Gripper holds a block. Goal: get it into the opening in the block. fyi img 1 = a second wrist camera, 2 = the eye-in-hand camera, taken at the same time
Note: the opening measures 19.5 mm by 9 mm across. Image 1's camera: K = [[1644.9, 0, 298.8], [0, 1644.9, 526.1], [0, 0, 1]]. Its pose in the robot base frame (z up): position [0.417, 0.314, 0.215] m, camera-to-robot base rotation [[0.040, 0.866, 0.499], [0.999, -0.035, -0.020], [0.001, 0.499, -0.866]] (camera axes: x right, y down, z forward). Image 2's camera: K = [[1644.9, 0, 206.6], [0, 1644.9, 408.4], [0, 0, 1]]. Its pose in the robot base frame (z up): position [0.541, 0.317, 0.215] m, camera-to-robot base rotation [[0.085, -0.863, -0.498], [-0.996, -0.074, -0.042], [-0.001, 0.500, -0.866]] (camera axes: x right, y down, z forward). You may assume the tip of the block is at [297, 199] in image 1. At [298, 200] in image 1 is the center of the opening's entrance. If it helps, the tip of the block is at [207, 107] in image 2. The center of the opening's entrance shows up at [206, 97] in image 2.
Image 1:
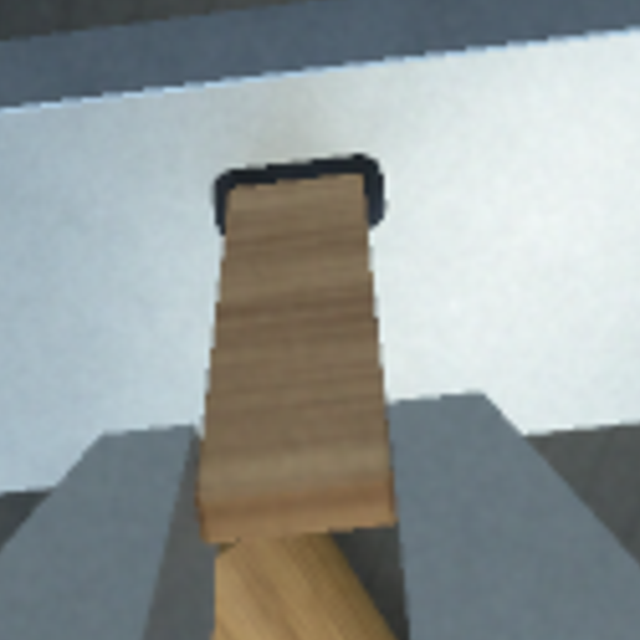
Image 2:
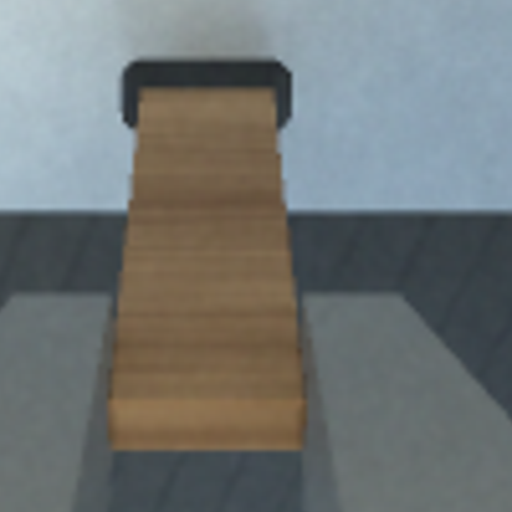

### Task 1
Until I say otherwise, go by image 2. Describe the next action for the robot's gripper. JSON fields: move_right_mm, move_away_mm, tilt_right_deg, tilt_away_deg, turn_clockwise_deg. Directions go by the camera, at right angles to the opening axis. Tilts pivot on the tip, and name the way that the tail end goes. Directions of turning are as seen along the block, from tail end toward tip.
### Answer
{"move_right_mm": -0.1, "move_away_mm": -0.7, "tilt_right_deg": 0, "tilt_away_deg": 0, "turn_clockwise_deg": 0}
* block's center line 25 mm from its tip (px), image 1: [297, 281]
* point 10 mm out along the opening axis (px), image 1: [299, 230]
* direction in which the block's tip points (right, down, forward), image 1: [0.00, -0.50, 0.87]
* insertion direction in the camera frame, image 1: [0.00, -0.50, 0.87]
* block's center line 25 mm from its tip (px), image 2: [207, 191]
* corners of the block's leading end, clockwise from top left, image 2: [145, 92], [269, 92], [268, 122], [145, 122]
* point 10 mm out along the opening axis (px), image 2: [206, 127]
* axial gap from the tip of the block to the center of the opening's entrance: 1 mm
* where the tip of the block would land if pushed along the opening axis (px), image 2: [207, 102]
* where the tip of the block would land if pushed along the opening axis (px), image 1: [297, 194]
